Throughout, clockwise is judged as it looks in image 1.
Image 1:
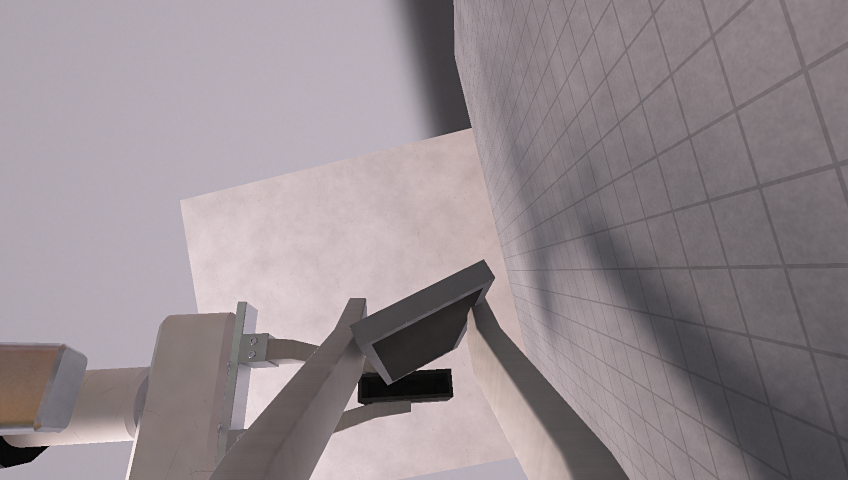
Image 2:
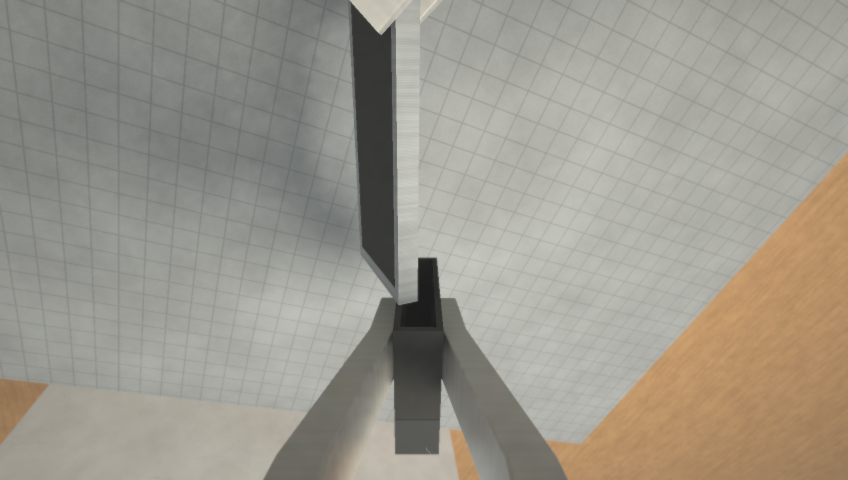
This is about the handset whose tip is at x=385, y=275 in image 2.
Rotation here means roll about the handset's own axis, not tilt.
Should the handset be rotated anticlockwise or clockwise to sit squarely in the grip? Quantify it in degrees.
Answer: clockwise, 27°
